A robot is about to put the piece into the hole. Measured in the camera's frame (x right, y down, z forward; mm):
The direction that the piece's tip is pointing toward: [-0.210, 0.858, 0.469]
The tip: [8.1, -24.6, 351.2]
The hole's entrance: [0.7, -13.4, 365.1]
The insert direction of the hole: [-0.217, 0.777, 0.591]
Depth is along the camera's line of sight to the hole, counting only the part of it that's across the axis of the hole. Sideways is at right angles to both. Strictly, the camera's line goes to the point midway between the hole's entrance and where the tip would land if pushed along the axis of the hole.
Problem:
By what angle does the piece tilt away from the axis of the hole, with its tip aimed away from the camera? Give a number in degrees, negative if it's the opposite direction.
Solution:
-8
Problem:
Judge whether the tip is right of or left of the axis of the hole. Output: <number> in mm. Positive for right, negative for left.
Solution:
4
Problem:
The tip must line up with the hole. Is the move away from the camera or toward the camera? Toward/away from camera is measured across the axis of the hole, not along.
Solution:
away
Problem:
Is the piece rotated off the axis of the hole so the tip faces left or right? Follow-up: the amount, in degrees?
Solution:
right, 2°
